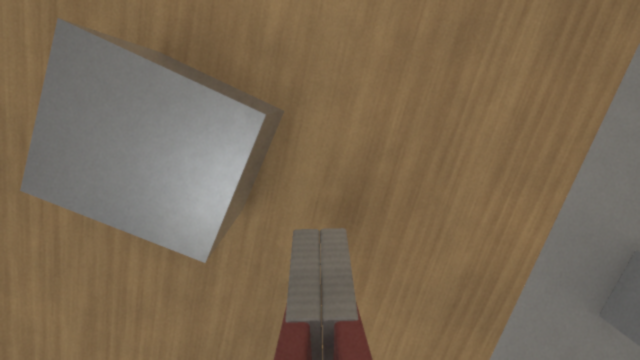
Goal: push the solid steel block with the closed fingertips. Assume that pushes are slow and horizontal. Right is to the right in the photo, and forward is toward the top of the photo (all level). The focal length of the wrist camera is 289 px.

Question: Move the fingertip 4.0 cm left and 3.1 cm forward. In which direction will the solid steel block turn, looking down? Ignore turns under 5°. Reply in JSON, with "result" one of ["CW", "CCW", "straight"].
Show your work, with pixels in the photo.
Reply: The push goes from (320, 252) to (215, 180).
In the photo, it goes mostly left.
The center of mass is at (178, 142). Projected to the push's height, it's at (169, 145).
The push's line passes through the center of mass.
Pushing left, through the center of mass, slides it with almost no turn.
Answer: {"result": "straight"}
